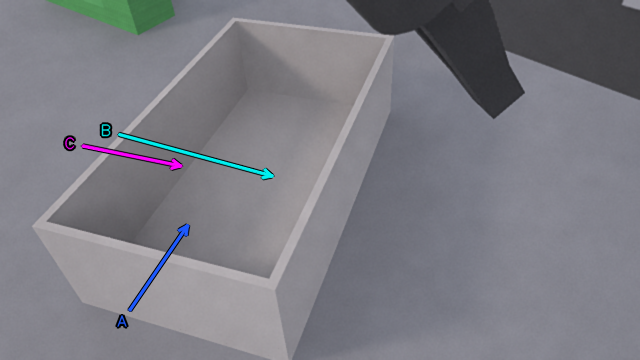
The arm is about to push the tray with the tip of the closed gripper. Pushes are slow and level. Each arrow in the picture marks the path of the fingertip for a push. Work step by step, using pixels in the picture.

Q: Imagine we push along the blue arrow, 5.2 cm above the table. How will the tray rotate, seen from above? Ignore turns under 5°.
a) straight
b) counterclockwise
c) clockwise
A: Center of mass: (257, 165)
Path: (129, 309) to (187, 225)
Looking along the push, its line passes 0.4 cm right of the center of mass.
That leaves almost no lever to turn it.
Answer: a
